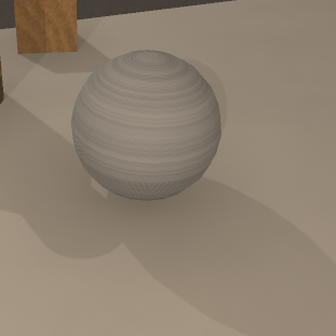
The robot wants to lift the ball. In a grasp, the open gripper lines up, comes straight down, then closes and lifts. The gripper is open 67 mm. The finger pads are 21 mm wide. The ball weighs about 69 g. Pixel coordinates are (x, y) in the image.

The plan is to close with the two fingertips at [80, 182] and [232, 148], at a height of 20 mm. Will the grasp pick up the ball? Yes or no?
Yes
